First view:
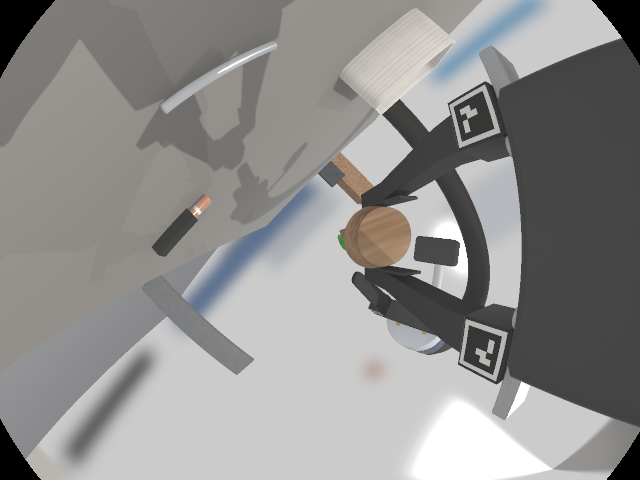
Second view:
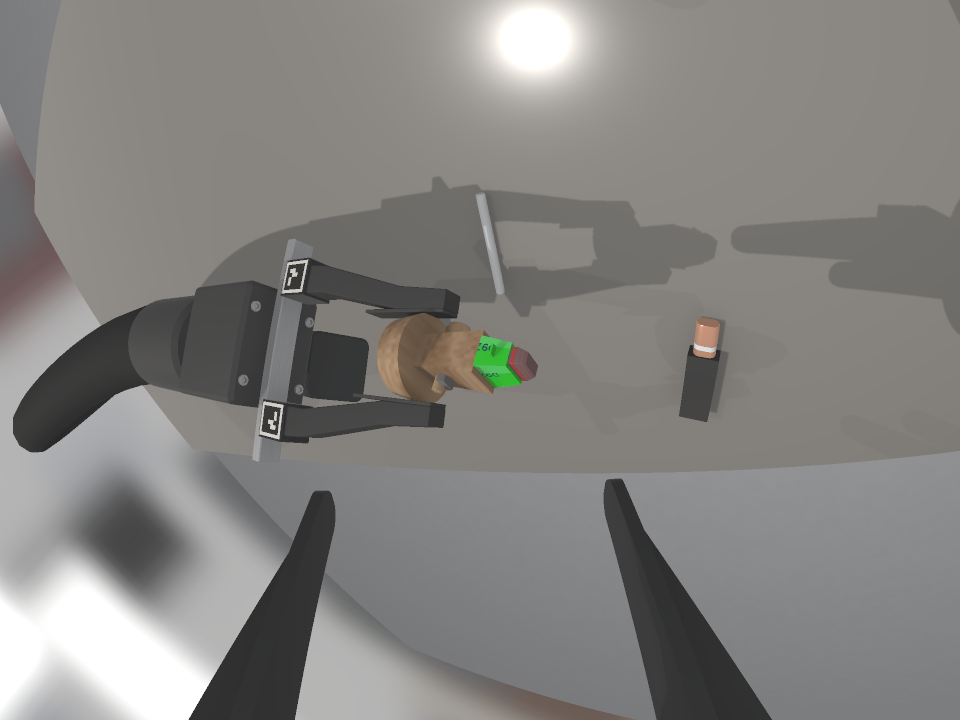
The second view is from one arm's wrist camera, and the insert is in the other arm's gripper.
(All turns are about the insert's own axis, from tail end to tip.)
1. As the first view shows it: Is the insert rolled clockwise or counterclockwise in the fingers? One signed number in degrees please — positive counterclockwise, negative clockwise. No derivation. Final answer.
18

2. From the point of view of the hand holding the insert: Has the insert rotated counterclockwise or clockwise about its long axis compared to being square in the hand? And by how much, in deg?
Counterclockwise, 18 deg

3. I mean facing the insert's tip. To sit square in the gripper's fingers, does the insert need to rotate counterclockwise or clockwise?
Counterclockwise
